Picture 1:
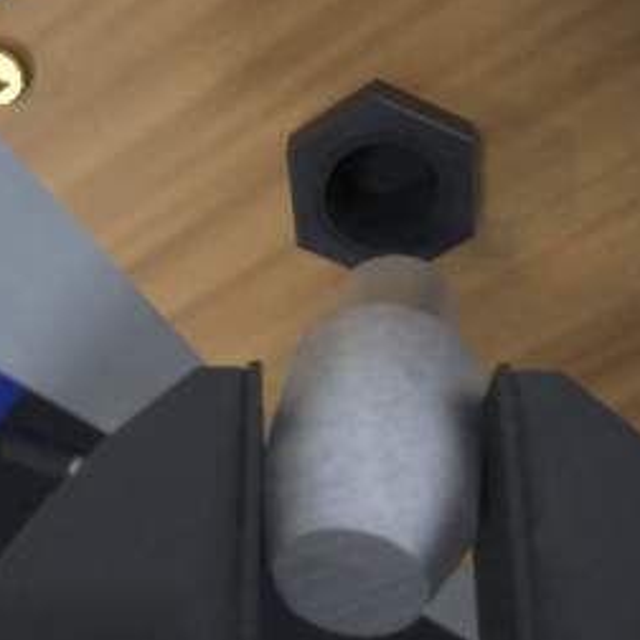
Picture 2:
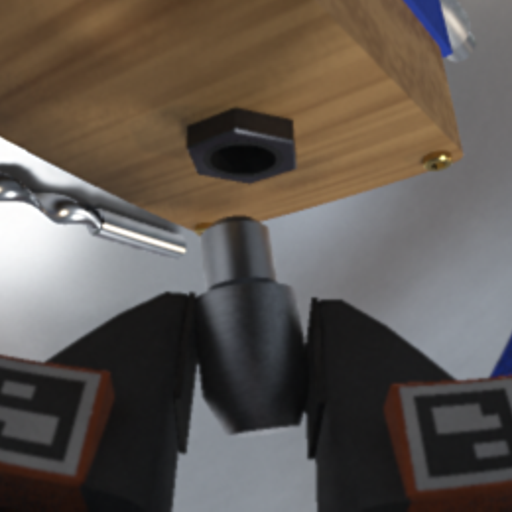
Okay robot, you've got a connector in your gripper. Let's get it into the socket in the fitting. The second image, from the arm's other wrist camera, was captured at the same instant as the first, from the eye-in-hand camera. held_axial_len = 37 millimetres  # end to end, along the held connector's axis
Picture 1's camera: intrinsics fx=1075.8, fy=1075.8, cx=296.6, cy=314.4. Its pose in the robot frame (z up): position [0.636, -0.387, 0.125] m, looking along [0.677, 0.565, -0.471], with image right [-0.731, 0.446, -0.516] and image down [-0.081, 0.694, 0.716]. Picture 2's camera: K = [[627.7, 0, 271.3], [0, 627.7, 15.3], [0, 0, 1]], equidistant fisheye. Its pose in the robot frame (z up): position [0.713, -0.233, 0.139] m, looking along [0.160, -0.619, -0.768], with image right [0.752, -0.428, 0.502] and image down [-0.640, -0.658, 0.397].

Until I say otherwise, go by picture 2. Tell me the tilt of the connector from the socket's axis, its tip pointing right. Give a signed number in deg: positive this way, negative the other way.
-7
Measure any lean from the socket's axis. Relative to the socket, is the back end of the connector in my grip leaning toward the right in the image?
Yes
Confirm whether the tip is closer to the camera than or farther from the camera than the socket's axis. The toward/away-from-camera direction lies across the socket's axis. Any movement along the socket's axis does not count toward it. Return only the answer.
closer
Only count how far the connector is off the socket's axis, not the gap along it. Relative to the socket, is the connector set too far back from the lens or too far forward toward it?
Too far forward toward the lens, 4 mm.
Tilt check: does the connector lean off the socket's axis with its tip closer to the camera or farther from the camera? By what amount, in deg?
2 degrees farther
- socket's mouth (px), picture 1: (382, 196)
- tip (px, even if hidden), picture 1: (400, 298)
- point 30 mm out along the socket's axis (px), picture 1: (387, 352)
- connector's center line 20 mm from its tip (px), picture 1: (378, 428)
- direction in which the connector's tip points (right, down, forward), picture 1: [0.17, -0.57, 0.80]
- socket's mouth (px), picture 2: (243, 160)
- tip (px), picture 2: (233, 225)
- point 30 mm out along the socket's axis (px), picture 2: (244, 309)
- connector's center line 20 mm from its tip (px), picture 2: (248, 332)
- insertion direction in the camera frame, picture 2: [-0.03, -0.77, 0.64]
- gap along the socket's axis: 15 mm
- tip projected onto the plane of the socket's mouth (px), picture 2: (233, 151)
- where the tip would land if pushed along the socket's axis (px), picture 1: (396, 226)
